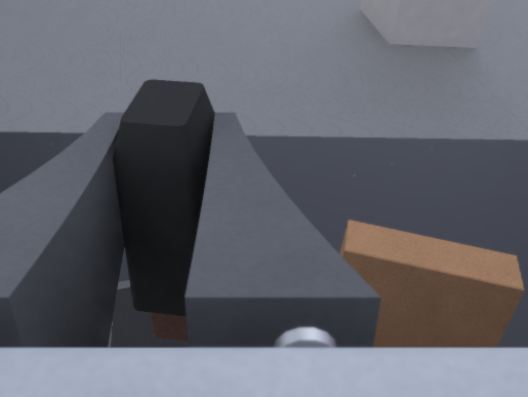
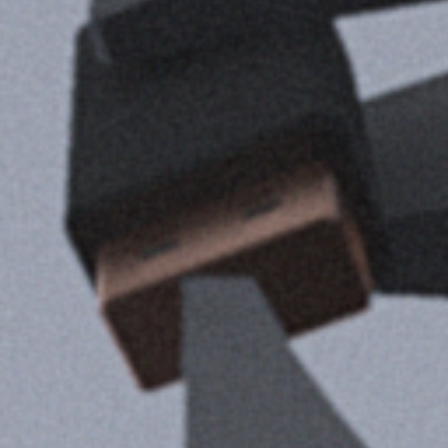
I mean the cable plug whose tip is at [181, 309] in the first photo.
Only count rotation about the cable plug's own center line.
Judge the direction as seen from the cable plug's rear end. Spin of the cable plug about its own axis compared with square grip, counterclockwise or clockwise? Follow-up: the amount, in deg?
9° clockwise
